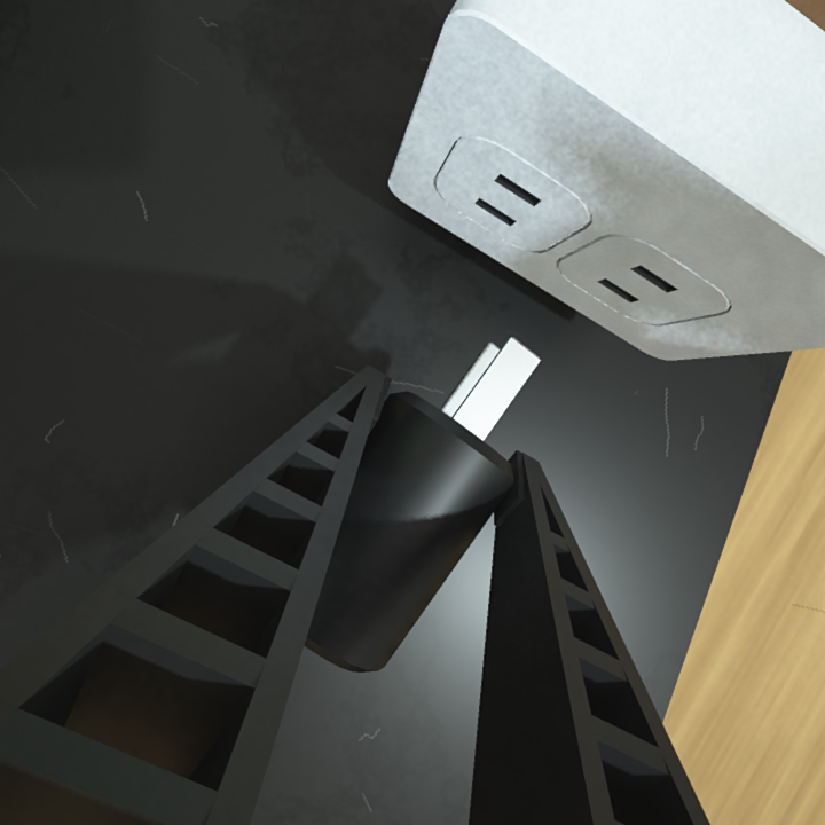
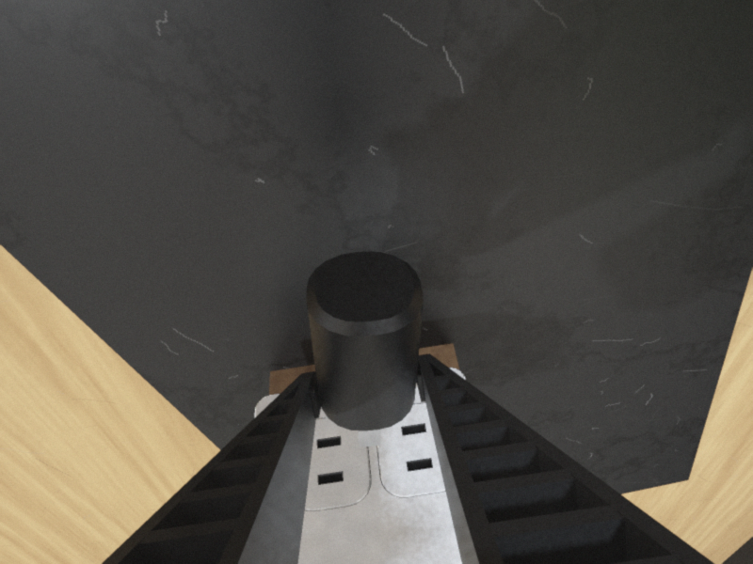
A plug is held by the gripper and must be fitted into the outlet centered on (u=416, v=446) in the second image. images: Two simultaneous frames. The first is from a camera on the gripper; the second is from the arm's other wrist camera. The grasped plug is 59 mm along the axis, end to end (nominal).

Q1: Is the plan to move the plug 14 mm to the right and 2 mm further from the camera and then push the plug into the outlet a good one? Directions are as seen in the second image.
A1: Not yet. Swing the plug's rear end 7° to the left, pivoting on its leading end. Then make that move, and push it straight in.
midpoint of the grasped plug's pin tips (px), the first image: (513,349)
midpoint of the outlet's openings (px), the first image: (505,202)
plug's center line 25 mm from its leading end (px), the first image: (431,464)
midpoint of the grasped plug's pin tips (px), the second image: (367,425)
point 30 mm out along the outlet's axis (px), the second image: (409,397)
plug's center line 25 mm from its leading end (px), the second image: (366,375)
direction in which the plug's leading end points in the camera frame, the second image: [0.00, 0.71, 0.70]
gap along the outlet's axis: 23 mm
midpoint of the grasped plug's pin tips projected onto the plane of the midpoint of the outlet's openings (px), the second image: (376,460)
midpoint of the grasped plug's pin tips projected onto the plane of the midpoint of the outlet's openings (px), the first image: (574,238)
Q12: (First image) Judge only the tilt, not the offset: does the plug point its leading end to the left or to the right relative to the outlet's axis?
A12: right
